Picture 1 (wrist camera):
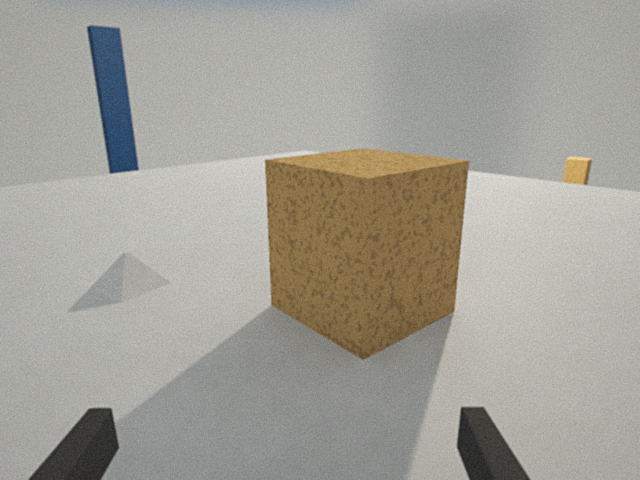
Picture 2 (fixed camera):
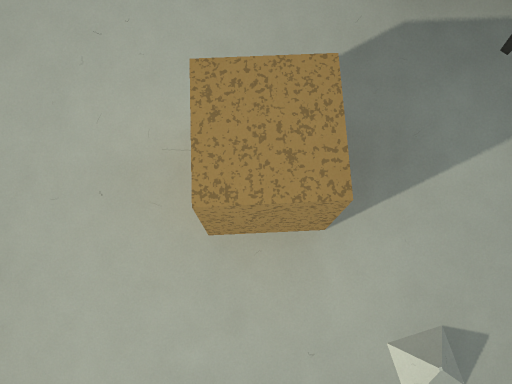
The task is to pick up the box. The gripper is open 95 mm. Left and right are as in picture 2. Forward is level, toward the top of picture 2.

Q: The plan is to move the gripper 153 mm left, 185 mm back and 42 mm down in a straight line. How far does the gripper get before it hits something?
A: About 99 mm
